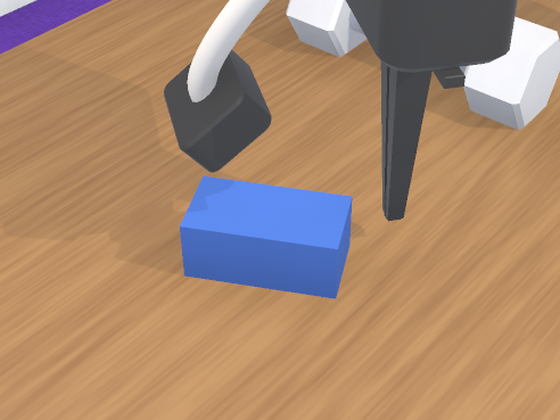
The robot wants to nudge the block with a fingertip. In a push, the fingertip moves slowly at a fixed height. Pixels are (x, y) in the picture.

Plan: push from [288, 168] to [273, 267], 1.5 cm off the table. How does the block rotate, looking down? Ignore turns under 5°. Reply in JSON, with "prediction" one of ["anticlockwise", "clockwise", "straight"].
{"prediction": "clockwise"}
